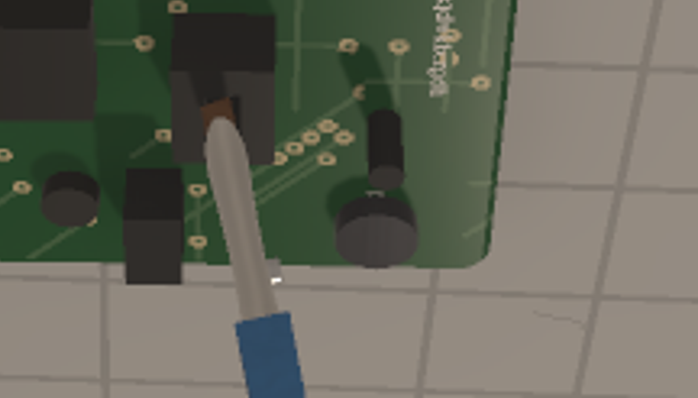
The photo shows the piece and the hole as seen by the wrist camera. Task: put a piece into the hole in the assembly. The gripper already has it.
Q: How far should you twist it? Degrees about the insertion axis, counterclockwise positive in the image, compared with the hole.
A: -7.8
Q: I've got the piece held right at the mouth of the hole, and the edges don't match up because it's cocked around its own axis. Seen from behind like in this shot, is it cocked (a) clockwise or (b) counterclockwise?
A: b
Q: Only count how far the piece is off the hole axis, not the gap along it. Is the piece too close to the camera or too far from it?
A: Too close
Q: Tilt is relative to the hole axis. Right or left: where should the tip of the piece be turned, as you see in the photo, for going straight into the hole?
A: right
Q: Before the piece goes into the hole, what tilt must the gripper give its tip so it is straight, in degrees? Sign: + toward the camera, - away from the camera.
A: +10.1°
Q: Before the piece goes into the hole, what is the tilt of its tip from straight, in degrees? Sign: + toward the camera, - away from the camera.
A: -10.1°
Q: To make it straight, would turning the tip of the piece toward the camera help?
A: Yes
